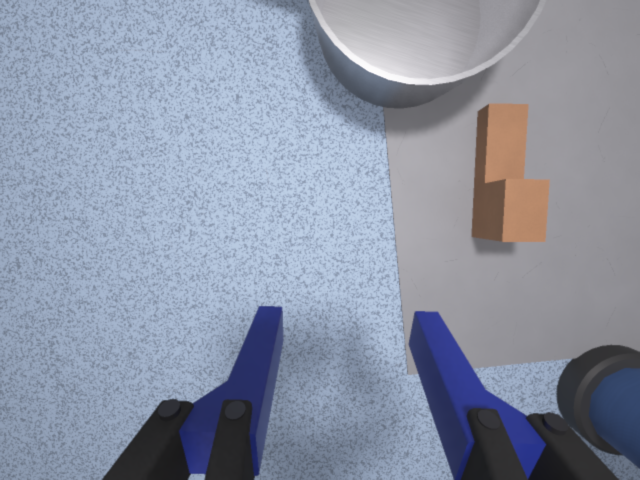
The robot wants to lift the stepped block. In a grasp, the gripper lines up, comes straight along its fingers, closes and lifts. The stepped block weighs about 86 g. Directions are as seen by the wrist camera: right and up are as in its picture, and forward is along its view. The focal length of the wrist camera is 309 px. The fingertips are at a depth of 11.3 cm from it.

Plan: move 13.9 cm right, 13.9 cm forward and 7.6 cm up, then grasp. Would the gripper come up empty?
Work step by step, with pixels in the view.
Open fingertips: [472, 184] and [530, 186]
Their height above the table: 1.0 cm
Way in: clear.
The fingers overlap it by 4.2 cm from their tips.
Width at the pads: 3.0 cm
Once gripped, the pads press on it head-on.
Weight: about 86 g
Center of mass: [504, 188]
The pads can hold that.
Answer: No
